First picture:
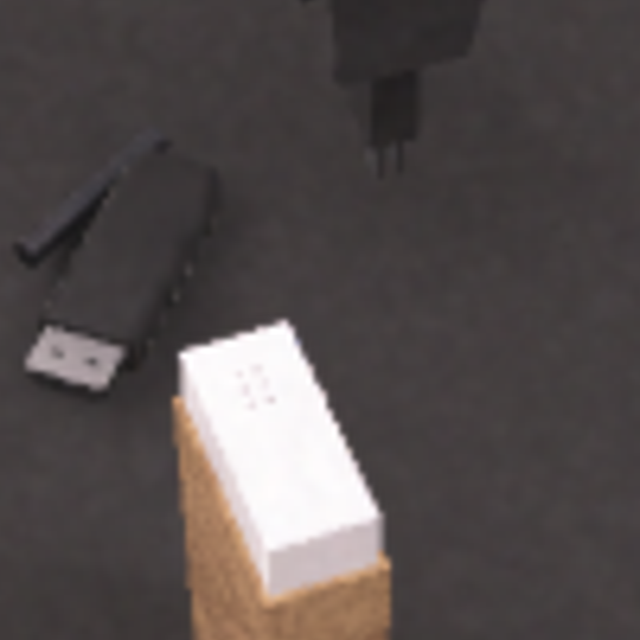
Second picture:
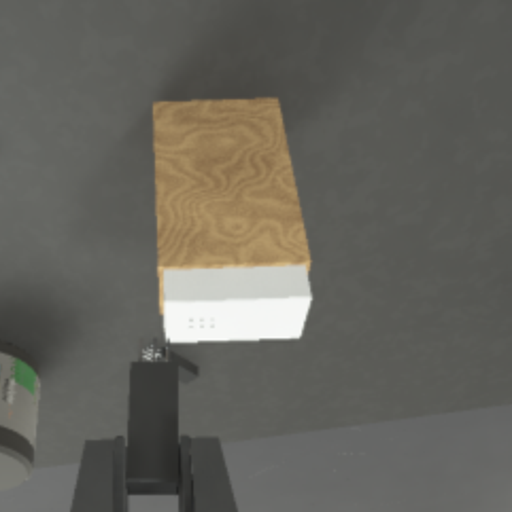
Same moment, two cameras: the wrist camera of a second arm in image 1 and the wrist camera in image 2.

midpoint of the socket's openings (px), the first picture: (254,386)
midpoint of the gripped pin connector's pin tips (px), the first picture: (382,161)
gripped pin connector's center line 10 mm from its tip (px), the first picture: (382,101)
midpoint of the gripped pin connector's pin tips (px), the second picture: (154,342)
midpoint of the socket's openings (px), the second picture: (201,323)
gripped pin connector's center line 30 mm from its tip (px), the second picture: (152,486)
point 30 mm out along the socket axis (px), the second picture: (210,432)
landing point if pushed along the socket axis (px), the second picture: (152,258)
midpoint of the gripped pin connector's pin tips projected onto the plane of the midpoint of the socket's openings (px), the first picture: (380,279)
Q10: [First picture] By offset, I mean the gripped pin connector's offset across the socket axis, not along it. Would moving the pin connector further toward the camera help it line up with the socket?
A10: Yes
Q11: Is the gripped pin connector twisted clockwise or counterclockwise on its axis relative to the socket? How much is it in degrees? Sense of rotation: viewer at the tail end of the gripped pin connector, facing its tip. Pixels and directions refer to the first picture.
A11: Can't tell exactly from this view: probably between 22° clockwise and 7° counterclockwise. I'd look again from closer, or from another side.
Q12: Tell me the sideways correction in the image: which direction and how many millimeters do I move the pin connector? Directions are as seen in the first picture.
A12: Left, 16.6 mm
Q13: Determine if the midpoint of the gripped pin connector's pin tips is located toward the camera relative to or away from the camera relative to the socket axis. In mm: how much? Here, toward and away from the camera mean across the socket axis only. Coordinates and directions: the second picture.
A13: toward, 22.1 mm
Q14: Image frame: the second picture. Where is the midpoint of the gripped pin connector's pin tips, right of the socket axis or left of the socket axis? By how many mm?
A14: left, 10.2 mm
